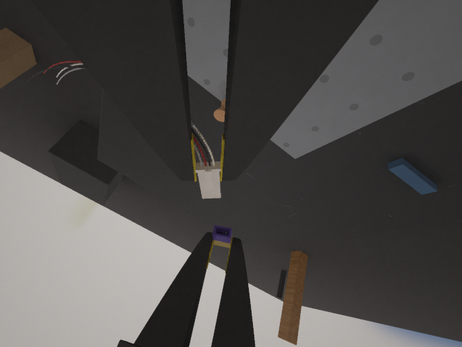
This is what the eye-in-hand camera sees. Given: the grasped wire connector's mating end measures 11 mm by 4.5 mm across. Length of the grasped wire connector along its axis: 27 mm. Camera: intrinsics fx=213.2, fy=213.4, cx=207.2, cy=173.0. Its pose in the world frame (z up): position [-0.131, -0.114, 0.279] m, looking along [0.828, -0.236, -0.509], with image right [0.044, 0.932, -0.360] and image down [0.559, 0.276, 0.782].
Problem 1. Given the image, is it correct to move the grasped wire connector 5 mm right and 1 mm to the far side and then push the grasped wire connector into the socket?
No. Turn the grasped wire connector 14 deg clockwise, as seen from its rear end. Then make that move, and slide it straight in.

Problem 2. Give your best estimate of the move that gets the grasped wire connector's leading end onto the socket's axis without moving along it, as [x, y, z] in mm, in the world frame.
[-0.1, 4.0, -3.4]

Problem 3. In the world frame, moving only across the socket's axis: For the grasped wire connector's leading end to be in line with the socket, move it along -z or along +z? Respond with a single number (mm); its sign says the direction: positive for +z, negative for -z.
-3

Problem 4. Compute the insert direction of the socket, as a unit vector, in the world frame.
[1.00, 0.06, 0.05]

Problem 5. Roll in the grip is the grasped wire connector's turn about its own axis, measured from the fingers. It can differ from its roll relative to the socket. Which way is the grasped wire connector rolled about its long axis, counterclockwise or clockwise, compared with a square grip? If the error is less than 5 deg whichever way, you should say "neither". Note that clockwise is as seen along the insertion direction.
neither

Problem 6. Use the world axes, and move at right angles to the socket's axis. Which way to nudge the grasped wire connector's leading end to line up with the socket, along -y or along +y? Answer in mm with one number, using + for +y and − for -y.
4

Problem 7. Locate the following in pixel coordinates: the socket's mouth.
(222, 231)

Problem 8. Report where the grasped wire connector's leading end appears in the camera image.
(211, 195)

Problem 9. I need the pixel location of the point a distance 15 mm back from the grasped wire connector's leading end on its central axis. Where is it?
(209, 180)

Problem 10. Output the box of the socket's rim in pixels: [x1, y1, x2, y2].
[214, 227, 229, 235]

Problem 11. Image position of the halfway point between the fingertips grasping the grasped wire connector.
(208, 178)

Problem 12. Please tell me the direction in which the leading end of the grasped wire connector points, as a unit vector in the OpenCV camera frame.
[0.08, 0.62, 0.78]

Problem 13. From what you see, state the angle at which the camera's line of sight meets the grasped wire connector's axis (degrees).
32

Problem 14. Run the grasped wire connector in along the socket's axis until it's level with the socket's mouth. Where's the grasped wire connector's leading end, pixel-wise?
(216, 233)

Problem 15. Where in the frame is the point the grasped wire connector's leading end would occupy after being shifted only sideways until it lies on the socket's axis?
(219, 192)

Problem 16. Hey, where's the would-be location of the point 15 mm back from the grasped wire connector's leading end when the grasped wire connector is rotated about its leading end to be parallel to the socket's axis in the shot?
(209, 180)
